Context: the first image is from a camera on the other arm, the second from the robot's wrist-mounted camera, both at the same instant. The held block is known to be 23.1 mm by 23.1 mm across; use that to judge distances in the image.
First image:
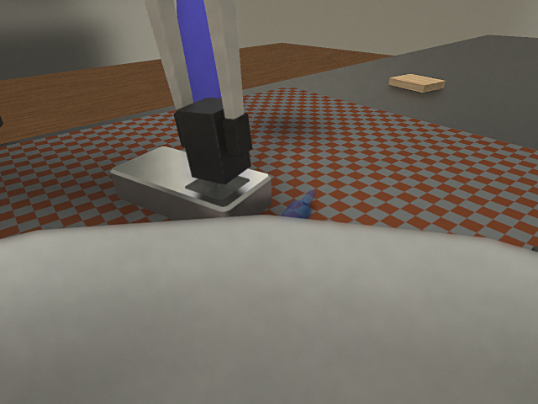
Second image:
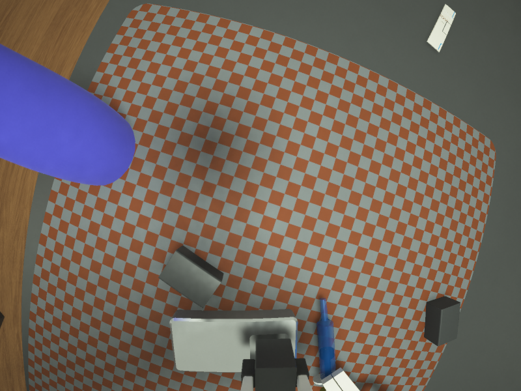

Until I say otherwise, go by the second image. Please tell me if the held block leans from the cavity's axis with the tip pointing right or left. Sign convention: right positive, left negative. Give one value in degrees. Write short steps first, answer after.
Tip at [273, 353]
30 mm back along its center line: [275, 378]
If it were straight, that would be at [279, 376]
The difference has a component of 4.3 px left
At about 1.74 px/mm, that's 4.3 / 1.74 = 2.5 mm
Its tail end leans asin(2.5 / 30) = 5° that way, so its tip points right
Final answer: +5

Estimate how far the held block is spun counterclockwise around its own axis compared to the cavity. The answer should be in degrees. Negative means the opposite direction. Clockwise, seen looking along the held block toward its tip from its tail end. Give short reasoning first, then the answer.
Across its tip, its midline runs from [255, 353] to [290, 352]
Matched to the cavity, that would run from [255, 353] to [290, 352]
So it's rolled about 0°
Final answer: 0

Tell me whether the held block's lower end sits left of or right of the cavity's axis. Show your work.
Tip at [273, 353], cavity at [268, 350]
Gap along the axis ≈ 7.1 mm
Pushed straight in, it lands at [271, 348]
Its miss has a component of 3.5 px right
Scale that way ≈ 1.44 px/mm
Offset = 3.5 / 1.44 = 2.4 mm
Final answer: Right

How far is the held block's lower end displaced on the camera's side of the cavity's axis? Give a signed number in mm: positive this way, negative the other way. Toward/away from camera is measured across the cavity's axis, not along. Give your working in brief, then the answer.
The second image: tip at [273, 353], cavity at [268, 350]
The first image: tip at [221, 171], cavity at [217, 183]
Let g be the gap along the axis, d the offset away from the second image's camera, and s the offset to the right in the second image
s ≈ 2.4 mm
In the second image it looks 2.4 mm out along the axis: 0.49 g + 0.87 d - 0.01 s = 2.4
In the first image it looks 6.2 mm out along the axis: 0.89 g - 0.4 d - 0.24 s = 6.2
Solving: g = 7.1 mm, d = -1.2 mm
Final answer: +1.2
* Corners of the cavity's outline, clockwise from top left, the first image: [182, 187], [214, 168], [251, 179], [221, 200]
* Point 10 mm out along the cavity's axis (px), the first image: [216, 166]
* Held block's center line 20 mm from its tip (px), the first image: [215, 135]
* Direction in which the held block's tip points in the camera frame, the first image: [0.10, 0.85, 0.51]
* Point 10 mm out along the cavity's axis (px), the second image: [270, 357]
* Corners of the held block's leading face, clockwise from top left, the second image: [255, 338], [290, 338], [289, 366], [255, 366]
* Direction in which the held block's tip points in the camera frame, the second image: [0.00, 0.00, 1.00]
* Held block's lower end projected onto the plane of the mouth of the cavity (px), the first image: [222, 183]

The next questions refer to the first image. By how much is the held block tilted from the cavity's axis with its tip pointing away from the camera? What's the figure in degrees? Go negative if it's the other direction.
-1

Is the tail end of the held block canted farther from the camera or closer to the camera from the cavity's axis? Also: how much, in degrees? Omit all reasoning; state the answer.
1 degree farther
